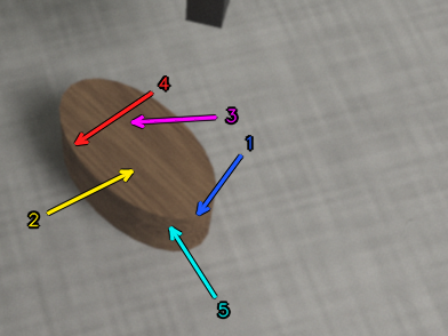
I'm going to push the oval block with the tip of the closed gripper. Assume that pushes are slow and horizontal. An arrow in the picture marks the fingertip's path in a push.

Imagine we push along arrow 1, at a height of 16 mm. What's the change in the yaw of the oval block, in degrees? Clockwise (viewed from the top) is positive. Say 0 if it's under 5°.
23
